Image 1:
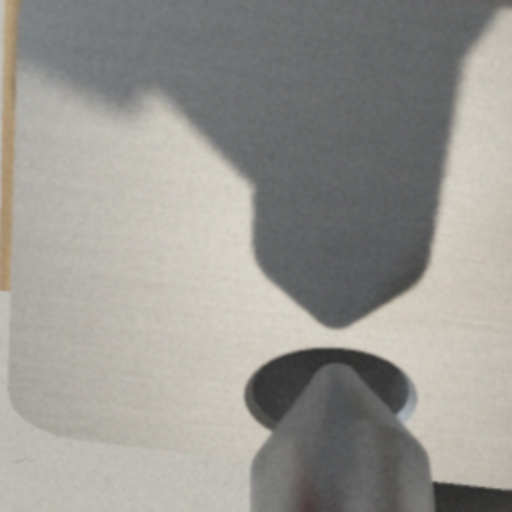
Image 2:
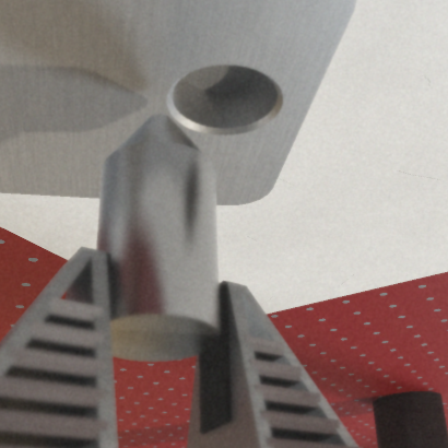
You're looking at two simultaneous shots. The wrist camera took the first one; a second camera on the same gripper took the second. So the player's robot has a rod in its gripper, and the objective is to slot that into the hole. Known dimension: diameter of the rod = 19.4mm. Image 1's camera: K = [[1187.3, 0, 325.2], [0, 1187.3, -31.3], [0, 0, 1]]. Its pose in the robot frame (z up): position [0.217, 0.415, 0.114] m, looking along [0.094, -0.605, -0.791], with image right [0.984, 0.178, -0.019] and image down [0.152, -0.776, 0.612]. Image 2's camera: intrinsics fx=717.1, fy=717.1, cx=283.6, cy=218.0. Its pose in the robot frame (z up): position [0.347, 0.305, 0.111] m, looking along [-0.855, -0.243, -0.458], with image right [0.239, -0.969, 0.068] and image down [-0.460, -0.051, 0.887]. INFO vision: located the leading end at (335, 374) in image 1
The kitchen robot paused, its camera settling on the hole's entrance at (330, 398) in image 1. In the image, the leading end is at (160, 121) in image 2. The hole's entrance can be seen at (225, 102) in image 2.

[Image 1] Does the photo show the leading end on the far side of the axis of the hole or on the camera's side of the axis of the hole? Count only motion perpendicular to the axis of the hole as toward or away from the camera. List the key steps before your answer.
Image 1: leading end at (335, 374), hole at (330, 398)
Image 2: leading end at (160, 121), hole at (225, 102)
Let g be the gap along the axis, d the offset away from image 1's camera, and s the offset to the right in image 1
s ≈ 0.5 mm
In image 1 it looks -2.6 mm out along the axis: 0.84 g + 0.54 d = -2.6
In image 2 it looks -11.9 mm across the axis (right is positive): 1.0 d + 0.02 s = -11.9
Solving: g = 4.6 mm, d = -11.9 mm
So: camera's side
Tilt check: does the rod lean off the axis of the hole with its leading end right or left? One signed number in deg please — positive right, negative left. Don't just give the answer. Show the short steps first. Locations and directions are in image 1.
Leading end at (335, 374)
10 mm back along its center line: (339, 456)
If it were straight, that would be at (334, 455)
The difference has a component of 5.3 px right
At about 9.22 px/mm, that's 5.3 / 9.22 = 0.6 mm
Its back end leans asin(0.6 / 10) = 3° that way, so its leading end points left
So: -3
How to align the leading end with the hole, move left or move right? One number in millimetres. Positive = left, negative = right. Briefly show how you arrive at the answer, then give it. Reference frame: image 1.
Leading end at (335, 374), hole at (330, 398)
Gap along the axis ≈ 4.5 mm
Pushed straight in, it lands at (335, 341)
Its miss has a component of 4.2 px right
Scale that way ≈ 8.25 px/mm
Offset = 4.2 / 8.25 = 0.5 mm
So: 0.5
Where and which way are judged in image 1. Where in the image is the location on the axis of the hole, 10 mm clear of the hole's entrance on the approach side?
(329, 475)
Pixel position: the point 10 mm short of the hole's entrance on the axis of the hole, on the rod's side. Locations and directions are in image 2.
(227, 147)
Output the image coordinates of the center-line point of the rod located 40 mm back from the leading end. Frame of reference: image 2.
(156, 328)
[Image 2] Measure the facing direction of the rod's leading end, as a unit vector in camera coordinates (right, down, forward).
[-0.07, -0.86, 0.51]
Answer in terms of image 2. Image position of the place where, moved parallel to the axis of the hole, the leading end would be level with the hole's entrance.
(160, 101)
